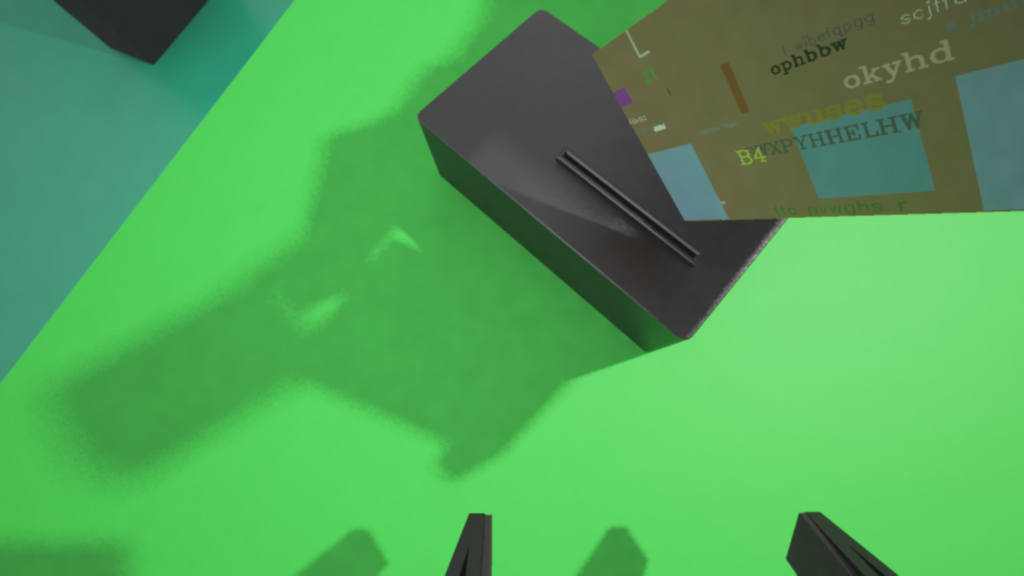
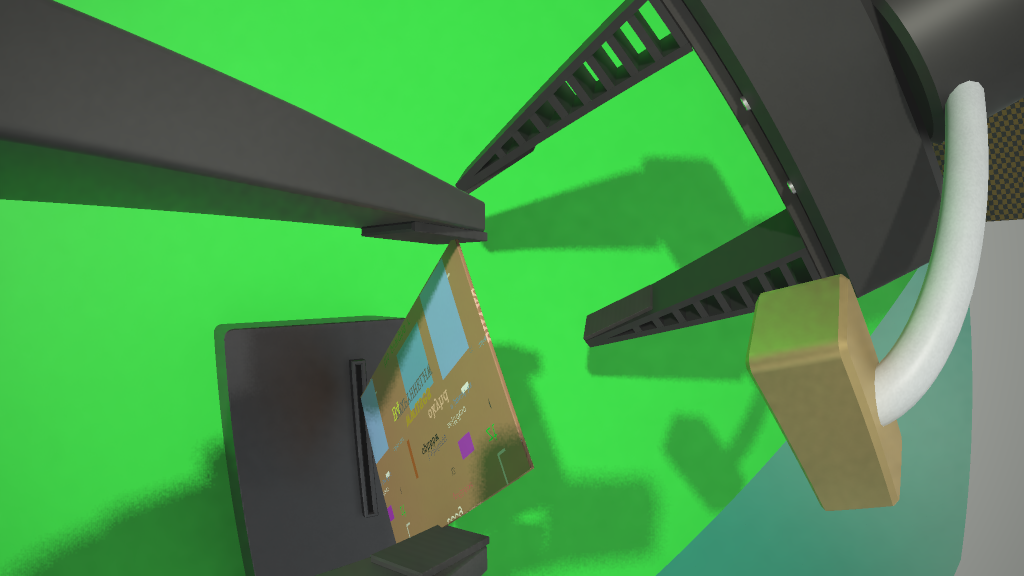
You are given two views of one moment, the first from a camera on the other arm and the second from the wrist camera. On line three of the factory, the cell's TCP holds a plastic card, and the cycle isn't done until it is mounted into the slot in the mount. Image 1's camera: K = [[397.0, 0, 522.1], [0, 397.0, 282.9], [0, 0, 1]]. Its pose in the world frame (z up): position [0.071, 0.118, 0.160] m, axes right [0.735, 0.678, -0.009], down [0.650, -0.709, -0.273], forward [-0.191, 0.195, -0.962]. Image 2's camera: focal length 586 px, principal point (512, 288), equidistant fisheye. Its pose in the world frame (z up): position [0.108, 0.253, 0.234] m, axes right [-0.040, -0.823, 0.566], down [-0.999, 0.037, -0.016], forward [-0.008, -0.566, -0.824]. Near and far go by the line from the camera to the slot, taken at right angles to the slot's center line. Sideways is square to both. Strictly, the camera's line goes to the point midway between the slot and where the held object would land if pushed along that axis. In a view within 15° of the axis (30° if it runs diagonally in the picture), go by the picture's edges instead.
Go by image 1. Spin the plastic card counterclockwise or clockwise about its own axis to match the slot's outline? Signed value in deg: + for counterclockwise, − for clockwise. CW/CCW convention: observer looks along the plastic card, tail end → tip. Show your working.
Across its tip, its midline runs from (595, 59) to (683, 216)
Matched to the slot, that would run from (592, 61) to (685, 214)
So it's rolled about 3° clockwise
So: 3
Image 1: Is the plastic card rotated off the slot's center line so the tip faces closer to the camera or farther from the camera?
farther
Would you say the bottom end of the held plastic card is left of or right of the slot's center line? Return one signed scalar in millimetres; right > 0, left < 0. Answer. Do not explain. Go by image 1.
-3.7
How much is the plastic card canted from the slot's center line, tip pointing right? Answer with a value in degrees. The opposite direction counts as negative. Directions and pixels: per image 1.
-32
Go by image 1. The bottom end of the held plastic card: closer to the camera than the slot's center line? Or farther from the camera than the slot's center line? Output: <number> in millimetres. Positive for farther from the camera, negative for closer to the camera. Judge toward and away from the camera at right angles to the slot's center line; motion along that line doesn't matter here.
5.1
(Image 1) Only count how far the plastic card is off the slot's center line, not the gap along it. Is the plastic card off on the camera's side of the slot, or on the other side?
the other side
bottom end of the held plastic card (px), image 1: (643, 144)
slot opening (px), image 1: (628, 202)
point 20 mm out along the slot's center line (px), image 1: (645, 169)
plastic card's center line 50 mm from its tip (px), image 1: (849, 84)
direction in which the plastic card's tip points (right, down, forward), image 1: [-0.41, -0.12, 0.91]
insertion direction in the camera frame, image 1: [0.01, 0.27, 0.96]
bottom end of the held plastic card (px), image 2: (379, 473)
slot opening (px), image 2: (364, 441)
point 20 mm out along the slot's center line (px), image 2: (386, 454)
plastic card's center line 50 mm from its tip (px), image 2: (430, 412)
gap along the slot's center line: 22.8 mm
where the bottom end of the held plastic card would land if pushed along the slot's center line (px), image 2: (355, 456)
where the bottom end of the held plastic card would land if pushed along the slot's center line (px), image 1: (623, 185)
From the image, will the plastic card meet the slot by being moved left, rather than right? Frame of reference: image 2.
No
